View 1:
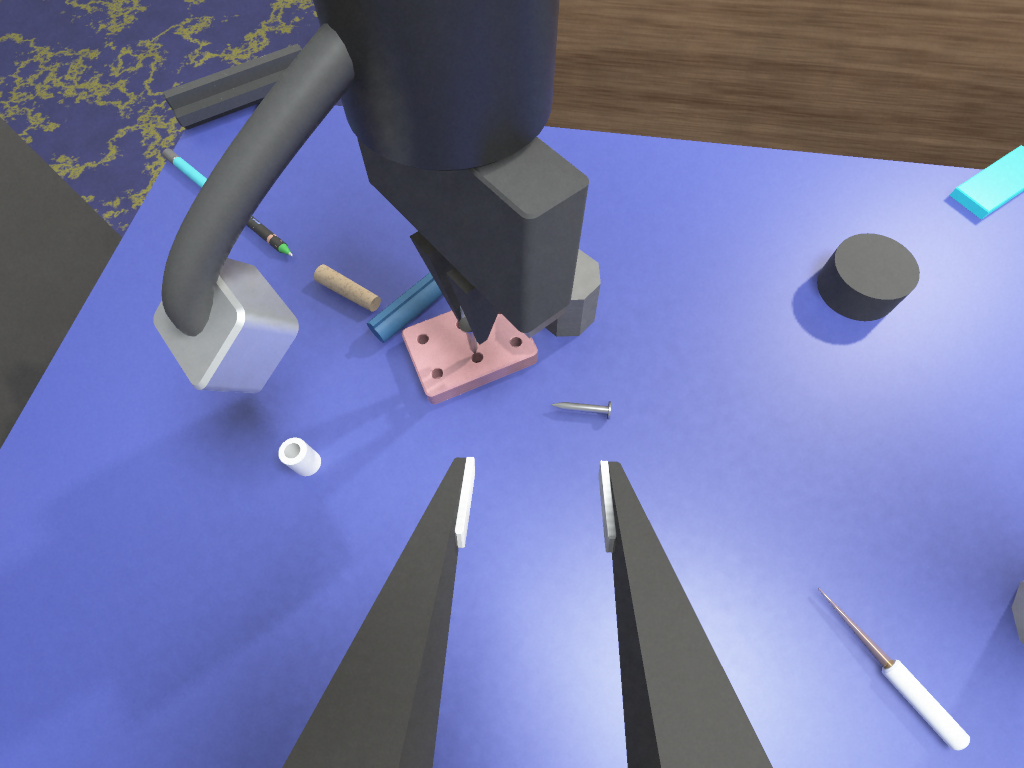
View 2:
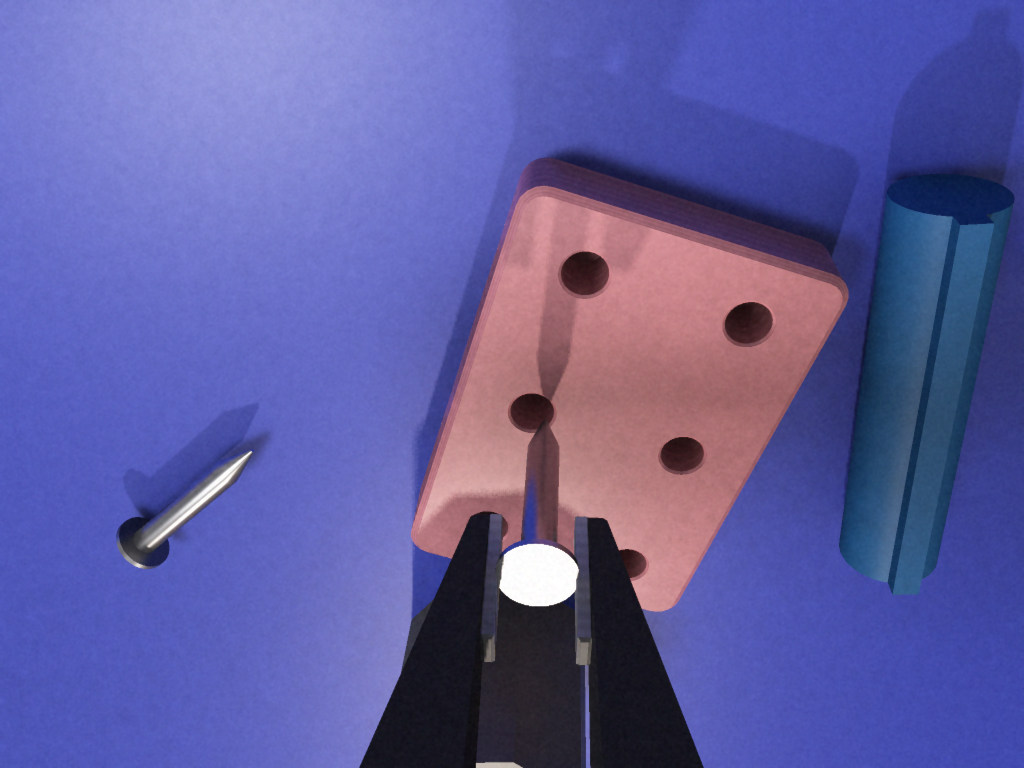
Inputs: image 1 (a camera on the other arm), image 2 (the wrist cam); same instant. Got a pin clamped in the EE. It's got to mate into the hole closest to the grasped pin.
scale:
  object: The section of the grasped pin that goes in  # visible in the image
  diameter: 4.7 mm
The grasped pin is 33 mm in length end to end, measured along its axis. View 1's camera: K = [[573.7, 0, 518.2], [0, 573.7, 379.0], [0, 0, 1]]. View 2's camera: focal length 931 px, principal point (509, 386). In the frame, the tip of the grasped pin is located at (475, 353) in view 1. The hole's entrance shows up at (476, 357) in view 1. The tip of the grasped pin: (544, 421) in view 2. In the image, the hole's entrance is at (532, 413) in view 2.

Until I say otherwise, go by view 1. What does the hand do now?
Move the pin 2.0 mm toward the camera. Then slide it straight in.
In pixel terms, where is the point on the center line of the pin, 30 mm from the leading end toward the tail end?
(469, 326)
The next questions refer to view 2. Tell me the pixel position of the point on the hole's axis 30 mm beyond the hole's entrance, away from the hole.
(522, 546)
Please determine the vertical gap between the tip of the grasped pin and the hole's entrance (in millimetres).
1.6 mm
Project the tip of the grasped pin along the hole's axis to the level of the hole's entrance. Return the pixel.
(545, 415)
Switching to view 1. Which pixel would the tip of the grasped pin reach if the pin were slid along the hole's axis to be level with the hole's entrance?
(475, 354)
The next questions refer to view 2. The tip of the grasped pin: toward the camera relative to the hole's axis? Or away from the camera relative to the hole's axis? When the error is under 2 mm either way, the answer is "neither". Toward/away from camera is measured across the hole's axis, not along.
neither
